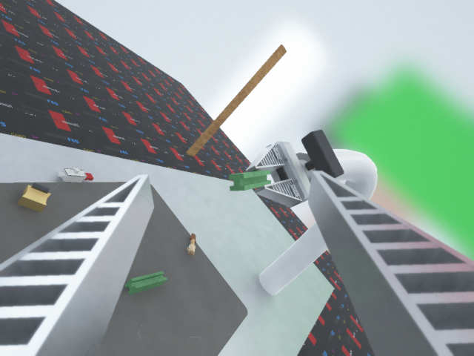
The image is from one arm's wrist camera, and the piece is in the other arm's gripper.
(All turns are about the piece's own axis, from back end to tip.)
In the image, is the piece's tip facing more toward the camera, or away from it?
Toward
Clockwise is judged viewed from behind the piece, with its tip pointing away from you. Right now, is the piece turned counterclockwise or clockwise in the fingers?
Counterclockwise
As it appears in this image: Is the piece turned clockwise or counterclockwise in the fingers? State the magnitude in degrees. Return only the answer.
23° clockwise
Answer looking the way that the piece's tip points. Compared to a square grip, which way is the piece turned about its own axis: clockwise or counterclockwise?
Counterclockwise
